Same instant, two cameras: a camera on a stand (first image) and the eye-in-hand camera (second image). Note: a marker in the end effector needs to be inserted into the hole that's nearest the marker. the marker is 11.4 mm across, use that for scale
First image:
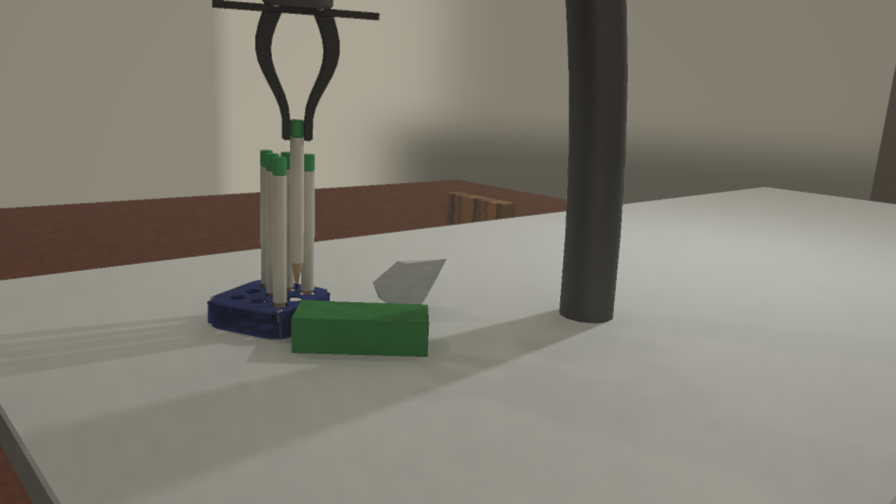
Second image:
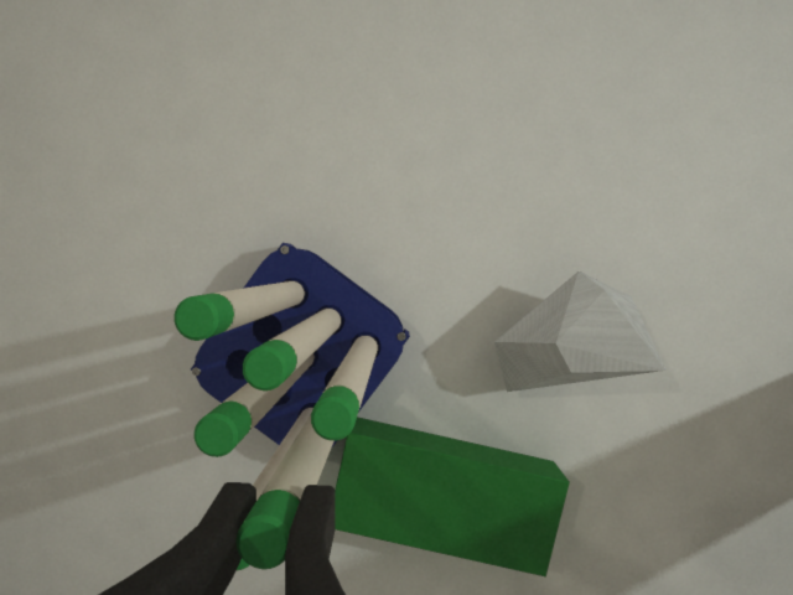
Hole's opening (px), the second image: [339, 382]
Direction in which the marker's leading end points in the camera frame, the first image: [-0.05, 0.97, 0.22]
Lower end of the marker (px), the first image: [296, 289]
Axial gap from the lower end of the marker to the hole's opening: 8 mm
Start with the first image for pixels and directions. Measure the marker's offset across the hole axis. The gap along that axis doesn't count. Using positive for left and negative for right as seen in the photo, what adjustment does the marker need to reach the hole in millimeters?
+2 mm
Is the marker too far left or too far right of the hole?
right
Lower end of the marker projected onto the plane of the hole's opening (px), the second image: [344, 382]
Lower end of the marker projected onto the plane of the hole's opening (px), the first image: [296, 298]
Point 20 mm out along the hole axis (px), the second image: [334, 391]
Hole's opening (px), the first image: [294, 298]
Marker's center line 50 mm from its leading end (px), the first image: [296, 233]
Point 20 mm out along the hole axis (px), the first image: [294, 276]
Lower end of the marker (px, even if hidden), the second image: [342, 385]
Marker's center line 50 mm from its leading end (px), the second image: [327, 414]
